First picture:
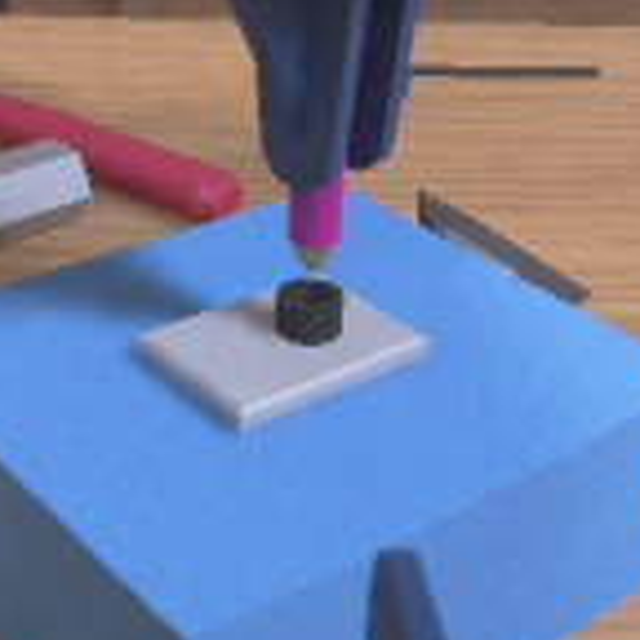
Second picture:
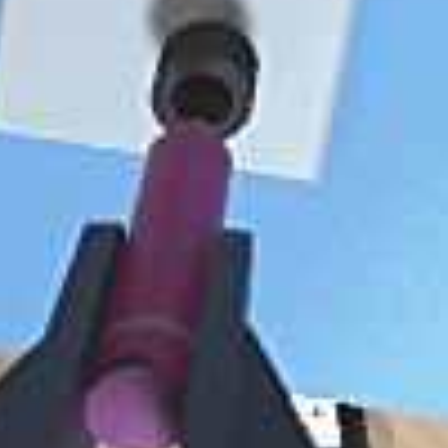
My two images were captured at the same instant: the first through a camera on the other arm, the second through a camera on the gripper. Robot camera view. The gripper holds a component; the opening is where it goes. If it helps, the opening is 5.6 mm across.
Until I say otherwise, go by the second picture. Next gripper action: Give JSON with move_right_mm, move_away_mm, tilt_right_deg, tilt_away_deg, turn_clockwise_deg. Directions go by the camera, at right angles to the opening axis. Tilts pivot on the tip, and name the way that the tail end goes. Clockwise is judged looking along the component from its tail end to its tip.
{"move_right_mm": 0.0, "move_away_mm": 0.0, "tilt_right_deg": 0, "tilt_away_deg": 0, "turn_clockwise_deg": 0}
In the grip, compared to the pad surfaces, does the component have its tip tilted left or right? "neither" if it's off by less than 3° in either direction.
neither
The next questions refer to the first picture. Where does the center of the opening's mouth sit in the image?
[310, 294]
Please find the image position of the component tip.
[312, 266]
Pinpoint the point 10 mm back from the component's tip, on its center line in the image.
[315, 202]
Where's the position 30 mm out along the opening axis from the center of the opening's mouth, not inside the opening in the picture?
[321, 96]
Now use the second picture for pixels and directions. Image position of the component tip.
[195, 130]
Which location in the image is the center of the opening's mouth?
[201, 100]
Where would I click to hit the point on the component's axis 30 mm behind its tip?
[142, 398]
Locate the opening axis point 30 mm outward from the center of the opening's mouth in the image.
[152, 349]
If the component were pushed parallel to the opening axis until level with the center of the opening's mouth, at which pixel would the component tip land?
[201, 100]
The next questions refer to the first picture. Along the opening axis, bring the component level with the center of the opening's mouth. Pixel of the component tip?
[310, 294]
